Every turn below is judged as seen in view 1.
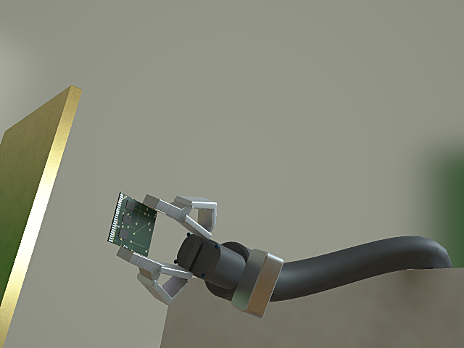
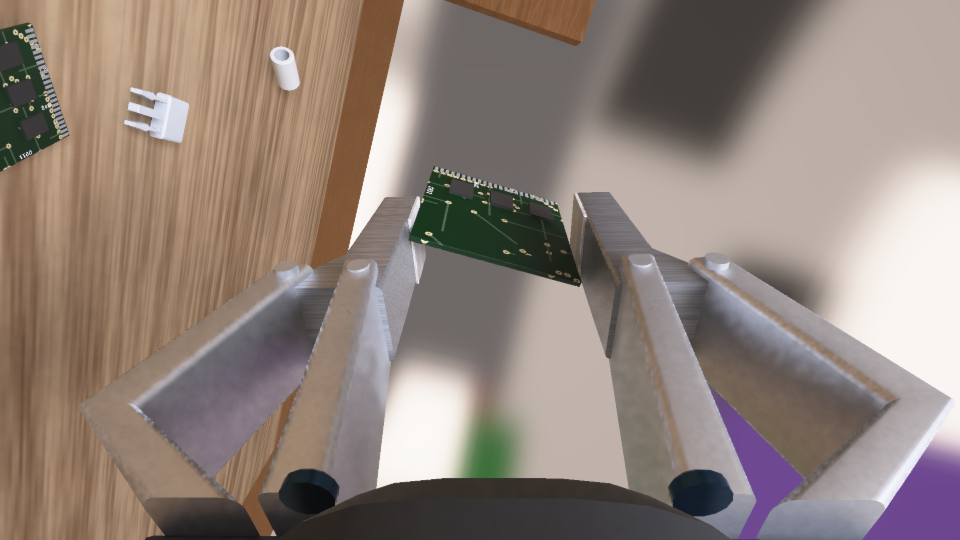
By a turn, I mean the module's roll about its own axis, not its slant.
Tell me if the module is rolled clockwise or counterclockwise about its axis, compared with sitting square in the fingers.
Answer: Counterclockwise
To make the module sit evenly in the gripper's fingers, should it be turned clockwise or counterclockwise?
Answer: Clockwise
